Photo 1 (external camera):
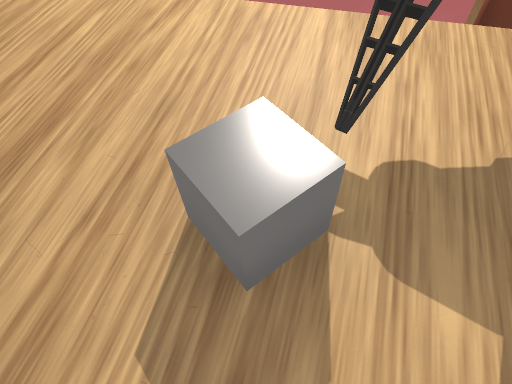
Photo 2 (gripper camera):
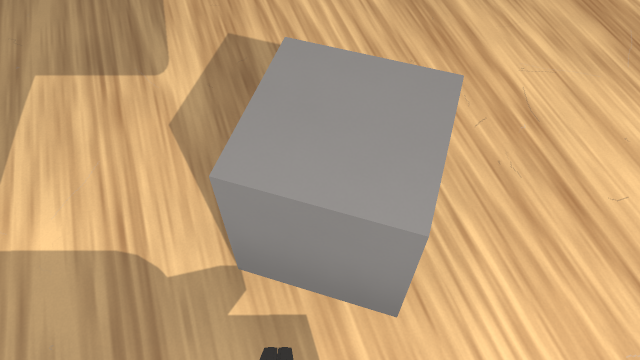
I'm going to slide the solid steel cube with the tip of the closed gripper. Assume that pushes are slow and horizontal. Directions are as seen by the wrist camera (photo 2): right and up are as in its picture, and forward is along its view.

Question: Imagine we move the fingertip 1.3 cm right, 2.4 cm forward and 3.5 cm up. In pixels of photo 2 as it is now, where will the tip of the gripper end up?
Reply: [328, 211]

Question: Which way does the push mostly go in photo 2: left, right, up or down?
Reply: up

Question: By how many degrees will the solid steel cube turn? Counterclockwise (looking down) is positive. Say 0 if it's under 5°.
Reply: 0
